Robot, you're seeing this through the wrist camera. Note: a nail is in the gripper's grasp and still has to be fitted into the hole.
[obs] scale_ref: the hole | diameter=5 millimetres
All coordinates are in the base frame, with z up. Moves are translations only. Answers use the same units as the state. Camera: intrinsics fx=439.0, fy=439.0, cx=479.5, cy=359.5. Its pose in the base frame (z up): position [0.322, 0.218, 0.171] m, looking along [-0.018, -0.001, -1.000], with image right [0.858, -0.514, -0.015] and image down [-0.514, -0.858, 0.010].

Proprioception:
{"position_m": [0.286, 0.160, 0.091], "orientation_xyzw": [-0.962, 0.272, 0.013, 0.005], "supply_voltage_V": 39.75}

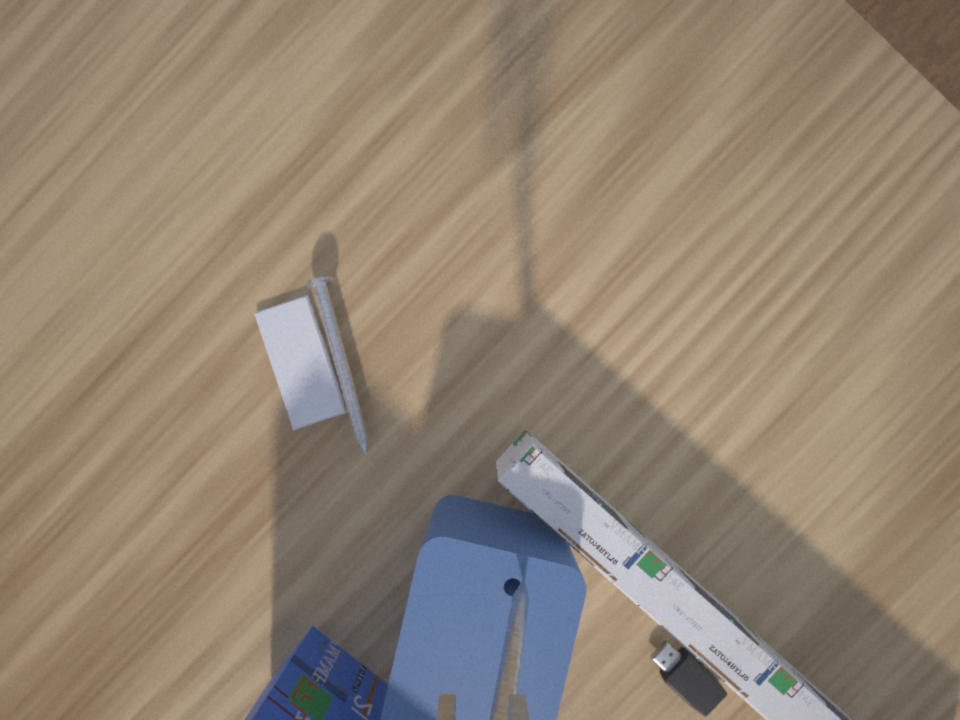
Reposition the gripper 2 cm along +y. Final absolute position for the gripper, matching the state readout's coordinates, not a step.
[0.286, 0.180, 0.091]

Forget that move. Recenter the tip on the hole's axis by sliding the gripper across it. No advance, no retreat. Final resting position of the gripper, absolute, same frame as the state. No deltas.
[0.282, 0.160, 0.091]
